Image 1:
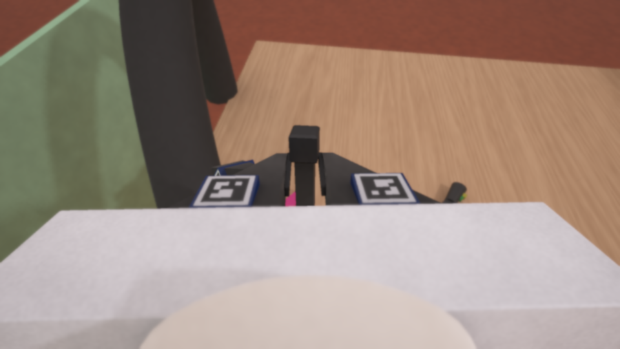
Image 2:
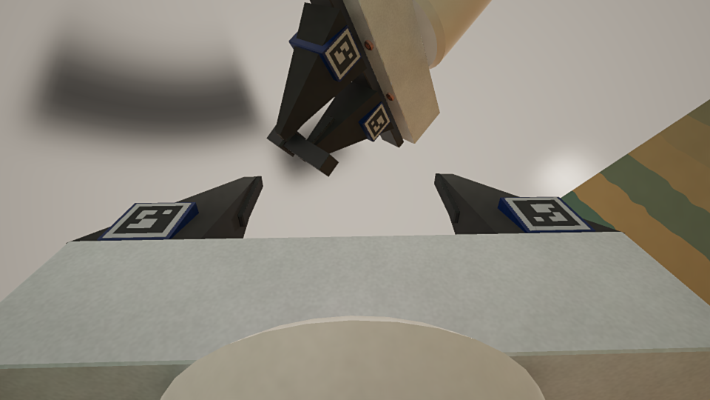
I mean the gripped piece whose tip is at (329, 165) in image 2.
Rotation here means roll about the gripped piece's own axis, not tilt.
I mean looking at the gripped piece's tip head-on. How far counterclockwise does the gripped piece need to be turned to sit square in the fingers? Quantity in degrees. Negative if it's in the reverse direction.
-8
